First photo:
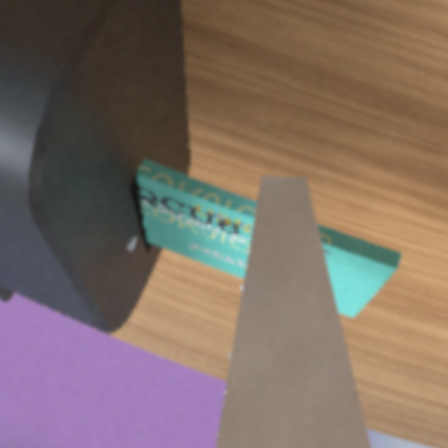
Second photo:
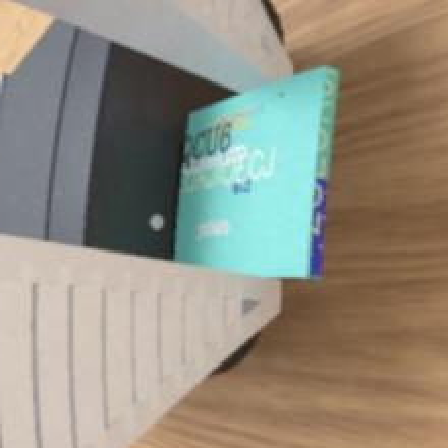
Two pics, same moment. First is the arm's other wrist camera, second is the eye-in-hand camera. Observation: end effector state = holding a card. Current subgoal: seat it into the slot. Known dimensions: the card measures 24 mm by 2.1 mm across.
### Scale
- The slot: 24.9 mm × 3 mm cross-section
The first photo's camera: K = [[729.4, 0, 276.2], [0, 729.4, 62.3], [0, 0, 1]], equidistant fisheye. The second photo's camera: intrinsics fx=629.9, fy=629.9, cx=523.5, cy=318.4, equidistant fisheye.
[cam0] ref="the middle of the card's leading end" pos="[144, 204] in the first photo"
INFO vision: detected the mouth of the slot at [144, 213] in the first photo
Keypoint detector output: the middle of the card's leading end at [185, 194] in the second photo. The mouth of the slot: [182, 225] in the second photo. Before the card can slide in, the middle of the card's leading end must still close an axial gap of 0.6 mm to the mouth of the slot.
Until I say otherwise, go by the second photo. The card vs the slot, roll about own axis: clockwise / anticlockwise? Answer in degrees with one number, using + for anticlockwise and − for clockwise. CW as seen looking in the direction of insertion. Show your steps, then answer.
Across its leading end, its midline runs from [179, 275] to [195, 115]
Matched to the slot, that would run from [179, 275] to [195, 115]
So it's rolled about 0°
=> 0
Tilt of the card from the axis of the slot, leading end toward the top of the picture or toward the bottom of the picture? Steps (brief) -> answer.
Leading end at [185, 194]
30 mm back along its center line: [311, 171]
If it were straight, that would be at [311, 160]
The difference has a component of 10.4 px toward the bottom of the picture
At about 8.8 px/mm, that's 10.4 / 8.8 = 1.2 mm
Its back end leans asin(1.2 / 30) = 2° that way, so its leading end points toward the top of the picture
=> Up
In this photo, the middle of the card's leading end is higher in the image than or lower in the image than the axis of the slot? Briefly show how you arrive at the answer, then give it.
Leading end at [185, 194], slot at [182, 225]
Gap along the axis ≈ 0.6 mm
Pushed straight in, it lands at [183, 194]
Its miss has a component of 29.5 px toward the top of the picture
Scale that way ≈ 6.73 px/mm
Offset = 29.5 / 6.73 = 4.4 mm
=> Higher
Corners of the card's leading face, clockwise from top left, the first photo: [143, 158], [151, 228], [146, 241], [135, 173]
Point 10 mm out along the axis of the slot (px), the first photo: [212, 239]
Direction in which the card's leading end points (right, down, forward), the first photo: [-0.94, -0.33, 0.09]
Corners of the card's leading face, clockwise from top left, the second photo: [189, 114], [200, 117], [185, 276], [172, 275]
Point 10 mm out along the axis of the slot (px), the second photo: [216, 218]
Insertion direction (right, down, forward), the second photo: [-0.86, -0.02, 0.51]
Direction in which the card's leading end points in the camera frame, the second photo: [-0.86, -0.06, 0.51]
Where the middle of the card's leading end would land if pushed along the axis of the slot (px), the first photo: [140, 202]
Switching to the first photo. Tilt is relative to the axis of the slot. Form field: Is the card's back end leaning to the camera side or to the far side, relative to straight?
The back end leans 2° to the far side.
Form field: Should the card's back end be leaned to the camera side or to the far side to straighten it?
The back end should be leaned 2° to the camera side.
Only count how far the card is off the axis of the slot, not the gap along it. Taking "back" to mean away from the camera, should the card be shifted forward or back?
back
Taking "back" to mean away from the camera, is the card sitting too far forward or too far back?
too far forward
